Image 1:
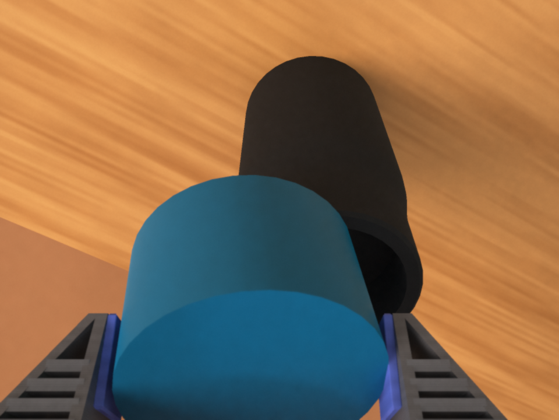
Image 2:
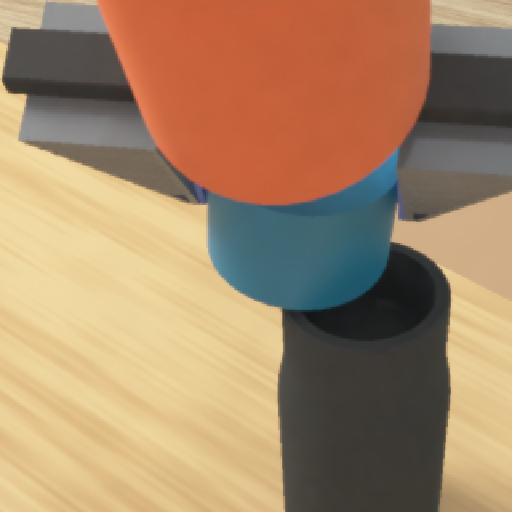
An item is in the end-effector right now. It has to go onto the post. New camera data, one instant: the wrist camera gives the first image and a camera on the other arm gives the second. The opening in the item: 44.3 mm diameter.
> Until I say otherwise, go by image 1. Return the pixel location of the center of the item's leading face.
(243,265)
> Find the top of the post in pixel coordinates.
(329,289)
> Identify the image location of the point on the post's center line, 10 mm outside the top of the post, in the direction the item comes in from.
(333,321)
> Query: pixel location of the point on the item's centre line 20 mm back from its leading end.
(250,339)
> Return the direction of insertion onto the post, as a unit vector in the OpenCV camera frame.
[0.00, -0.56, 0.83]
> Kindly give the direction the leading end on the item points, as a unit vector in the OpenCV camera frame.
[-0.11, -0.61, 0.79]
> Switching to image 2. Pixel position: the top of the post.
(365,291)
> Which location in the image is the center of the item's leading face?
(297,244)
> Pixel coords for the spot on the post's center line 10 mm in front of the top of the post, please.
(366,260)
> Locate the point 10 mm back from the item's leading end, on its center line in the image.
(300,214)
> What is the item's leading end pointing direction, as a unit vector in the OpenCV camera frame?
[-0.05, 0.53, 0.85]
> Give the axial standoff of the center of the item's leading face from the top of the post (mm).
4.4
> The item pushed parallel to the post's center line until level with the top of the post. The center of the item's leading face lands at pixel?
(298,257)
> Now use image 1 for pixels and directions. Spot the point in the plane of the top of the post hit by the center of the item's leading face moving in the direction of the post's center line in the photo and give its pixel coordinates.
(244,252)
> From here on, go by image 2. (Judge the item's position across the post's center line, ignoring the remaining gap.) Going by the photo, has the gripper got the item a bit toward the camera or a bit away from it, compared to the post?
A bit away from the camera, 13.7 mm.
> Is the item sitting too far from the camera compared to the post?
Yes
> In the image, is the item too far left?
Yes
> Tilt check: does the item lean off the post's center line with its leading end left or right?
left
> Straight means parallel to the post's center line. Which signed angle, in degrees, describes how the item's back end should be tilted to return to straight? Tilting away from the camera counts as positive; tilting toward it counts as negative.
+4.2°
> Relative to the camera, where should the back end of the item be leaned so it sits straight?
Away from the camera
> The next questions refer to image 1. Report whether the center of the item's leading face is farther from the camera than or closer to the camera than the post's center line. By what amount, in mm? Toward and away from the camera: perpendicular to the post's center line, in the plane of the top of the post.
11.3 mm closer
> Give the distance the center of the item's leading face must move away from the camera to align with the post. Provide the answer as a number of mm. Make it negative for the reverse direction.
11.3
